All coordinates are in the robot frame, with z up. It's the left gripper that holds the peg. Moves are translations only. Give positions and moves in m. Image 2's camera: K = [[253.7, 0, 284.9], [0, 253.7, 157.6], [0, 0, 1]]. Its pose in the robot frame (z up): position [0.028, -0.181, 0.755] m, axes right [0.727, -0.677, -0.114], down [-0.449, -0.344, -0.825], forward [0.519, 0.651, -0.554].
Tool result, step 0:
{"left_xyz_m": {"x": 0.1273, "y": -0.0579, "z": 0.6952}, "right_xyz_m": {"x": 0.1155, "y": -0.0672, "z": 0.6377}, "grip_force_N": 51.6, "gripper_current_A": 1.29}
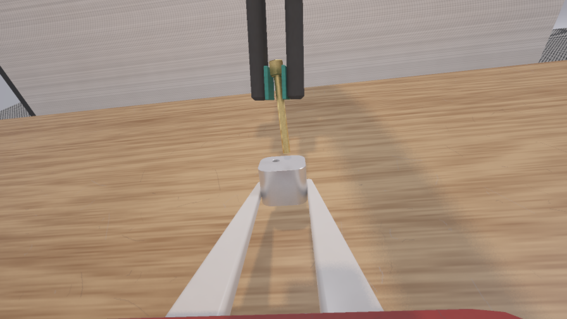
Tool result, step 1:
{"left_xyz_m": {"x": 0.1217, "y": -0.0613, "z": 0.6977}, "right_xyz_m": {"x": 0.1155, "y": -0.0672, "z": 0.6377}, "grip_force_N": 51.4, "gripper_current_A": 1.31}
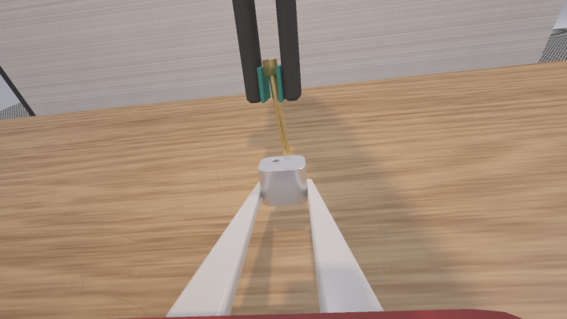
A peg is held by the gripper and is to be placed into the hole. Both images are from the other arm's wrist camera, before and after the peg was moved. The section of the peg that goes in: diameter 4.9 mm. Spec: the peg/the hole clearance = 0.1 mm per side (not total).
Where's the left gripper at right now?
{"x": 0.1217, "y": -0.0613, "z": 0.6977}
